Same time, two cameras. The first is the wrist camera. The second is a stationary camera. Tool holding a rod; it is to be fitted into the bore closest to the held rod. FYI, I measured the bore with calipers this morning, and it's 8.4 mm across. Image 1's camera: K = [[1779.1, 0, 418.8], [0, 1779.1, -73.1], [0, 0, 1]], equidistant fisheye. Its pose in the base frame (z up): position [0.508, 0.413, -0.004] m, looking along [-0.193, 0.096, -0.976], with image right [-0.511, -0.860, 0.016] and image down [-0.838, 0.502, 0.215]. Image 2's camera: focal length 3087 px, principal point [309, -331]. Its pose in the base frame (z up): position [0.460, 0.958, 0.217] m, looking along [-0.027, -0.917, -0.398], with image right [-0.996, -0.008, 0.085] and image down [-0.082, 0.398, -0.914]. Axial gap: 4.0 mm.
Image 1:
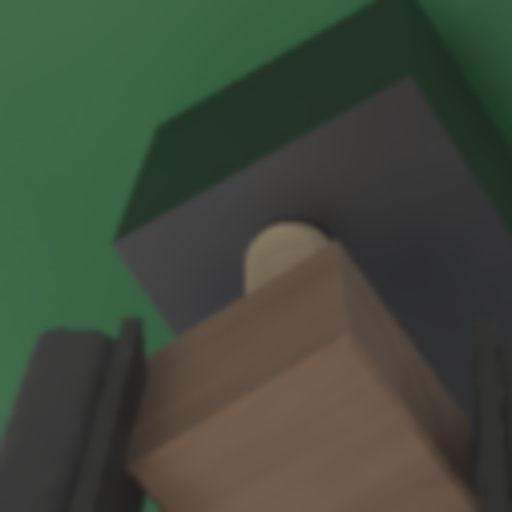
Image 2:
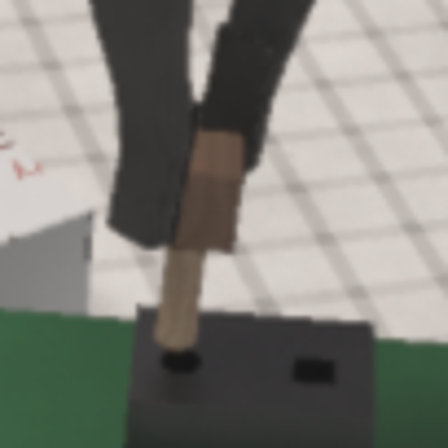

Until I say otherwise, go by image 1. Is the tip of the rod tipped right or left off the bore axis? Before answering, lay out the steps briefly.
Tip at [290, 261]
30 mm back along its center line: [304, 417]
If it were straight, that would be at [270, 422]
The difference has a component of 33.5 px right
At about 13.81 px/mm, that's 33.5 / 13.81 = 2.4 mm
Its tail end leans asin(2.4 / 30) = 5° that way, so its tip points left
So: left
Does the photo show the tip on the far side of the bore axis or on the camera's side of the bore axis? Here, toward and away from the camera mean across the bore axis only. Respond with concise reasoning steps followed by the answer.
Image 1: tip at [290, 261], bore at [294, 260]
Image 2: tip at [175, 341], bore at [180, 361]
Let g be the gap along the axis, d the offset away from image 1's camera, and s the offset to the right in image 1
s ≈ -0.3 mm
In image 1 it looks 0.1 mm out along the axis: 0.4 g + 0.92 d = 0.1
In image 2 it looks 3.6 mm out along the axis: 0.81 g - 0.37 d + 0.46 s = 3.6
Solving: g = 3.9 mm, d = -1.6 mm
So: camera's side
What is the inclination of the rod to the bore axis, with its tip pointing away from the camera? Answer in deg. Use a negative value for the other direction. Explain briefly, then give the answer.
If it were straight, the rod would be seen about 23° from end-on
It's seen about 22° from end-on
Its tail end leans 23 - 22 = 1° towards the camera, so its tip points away from the camera
So: 1
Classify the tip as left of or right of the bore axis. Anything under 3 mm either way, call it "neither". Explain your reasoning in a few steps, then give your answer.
Tip at [290, 261], bore at [294, 260]
Gap along the axis ≈ 4.0 mm
Pushed straight in, it lands at [293, 243]
Its miss has a component of 2.9 px left
Scale that way ≈ 11.08 px/mm
Offset = 2.9 / 11.08 = 0.3 mm
So: neither
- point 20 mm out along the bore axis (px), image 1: [281, 357]
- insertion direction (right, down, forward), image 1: [-0.02, -0.21, 0.98]
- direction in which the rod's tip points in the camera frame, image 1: [-0.10, -0.20, 0.97]
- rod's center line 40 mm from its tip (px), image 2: [196, 161]
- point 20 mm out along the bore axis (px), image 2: [187, 276]
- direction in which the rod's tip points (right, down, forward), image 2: [-0.12, 0.94, 0.32]
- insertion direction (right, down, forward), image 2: [-0.09, 0.91, 0.40]
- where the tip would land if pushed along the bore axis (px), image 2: [173, 358]
